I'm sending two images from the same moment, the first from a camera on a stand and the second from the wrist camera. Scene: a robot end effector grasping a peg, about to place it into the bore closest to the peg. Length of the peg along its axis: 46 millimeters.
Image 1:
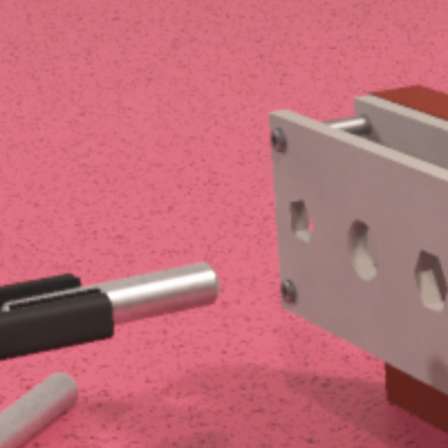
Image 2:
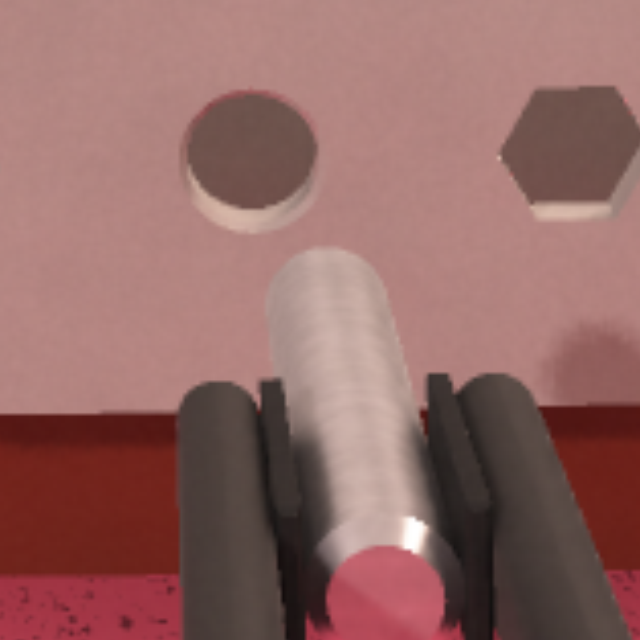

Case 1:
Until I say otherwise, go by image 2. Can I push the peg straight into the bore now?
No. Move the peg 4 mm left. Then slide it straight in.
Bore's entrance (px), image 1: (362, 250)
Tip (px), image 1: (212, 282)
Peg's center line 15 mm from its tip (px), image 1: (147, 296)
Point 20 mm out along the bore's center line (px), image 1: (281, 267)
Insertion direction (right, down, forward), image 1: [0.85, -0.20, 0.49]
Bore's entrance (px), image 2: (252, 161)
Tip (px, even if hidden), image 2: (325, 300)
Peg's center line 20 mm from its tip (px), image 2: (347, 409)
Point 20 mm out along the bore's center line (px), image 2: (263, 234)
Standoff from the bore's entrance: 38 mm
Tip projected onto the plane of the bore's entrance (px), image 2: (294, 148)
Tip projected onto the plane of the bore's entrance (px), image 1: (371, 249)

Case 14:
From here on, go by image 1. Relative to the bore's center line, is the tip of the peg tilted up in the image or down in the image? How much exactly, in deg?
0 deg
